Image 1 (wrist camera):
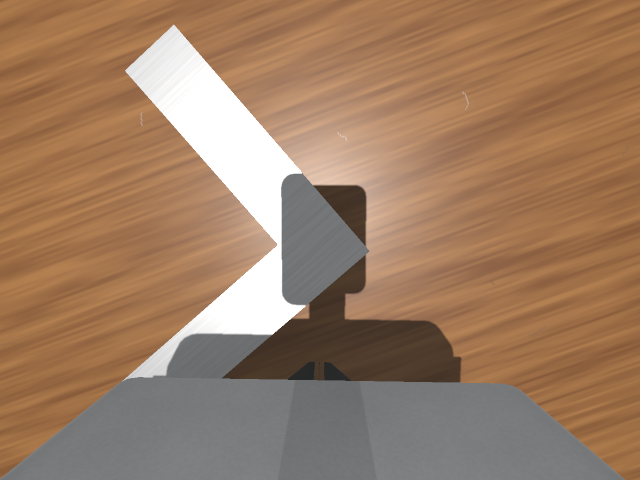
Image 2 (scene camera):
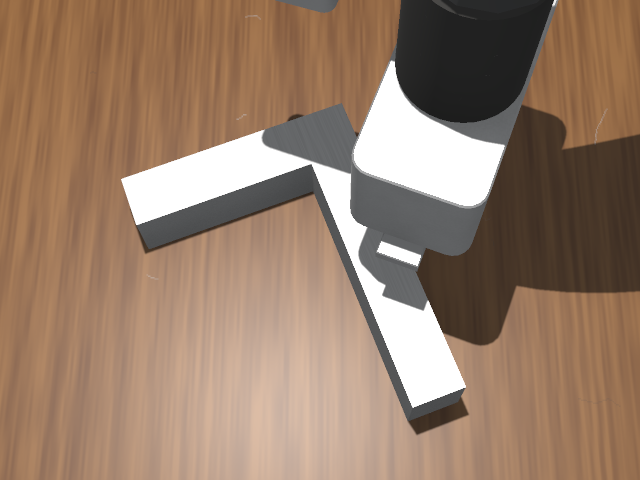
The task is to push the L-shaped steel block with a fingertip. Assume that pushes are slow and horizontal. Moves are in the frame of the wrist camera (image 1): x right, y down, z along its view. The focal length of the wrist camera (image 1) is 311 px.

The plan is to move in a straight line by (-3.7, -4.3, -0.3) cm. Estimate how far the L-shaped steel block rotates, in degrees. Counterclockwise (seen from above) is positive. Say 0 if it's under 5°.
0
